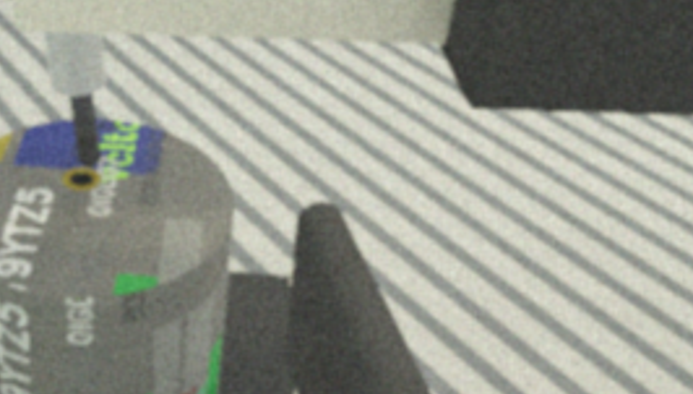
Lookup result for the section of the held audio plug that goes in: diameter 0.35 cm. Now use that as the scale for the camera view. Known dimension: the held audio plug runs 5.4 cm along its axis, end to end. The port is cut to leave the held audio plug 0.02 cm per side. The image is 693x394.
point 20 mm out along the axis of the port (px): (78,64)
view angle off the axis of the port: 54 degrees
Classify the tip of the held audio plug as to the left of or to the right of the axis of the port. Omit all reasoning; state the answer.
right
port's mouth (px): (81,179)
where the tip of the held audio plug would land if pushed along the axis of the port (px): (90,179)
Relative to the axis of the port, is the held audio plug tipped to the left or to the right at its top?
left
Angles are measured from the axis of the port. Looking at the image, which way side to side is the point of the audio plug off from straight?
Right
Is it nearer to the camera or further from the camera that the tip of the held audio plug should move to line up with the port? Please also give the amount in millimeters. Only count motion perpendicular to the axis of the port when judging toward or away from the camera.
further, 0.2 mm
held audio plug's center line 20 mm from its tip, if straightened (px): (88,43)
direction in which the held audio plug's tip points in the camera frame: [0.10, 0.81, 0.58]
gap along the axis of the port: 3.3 mm
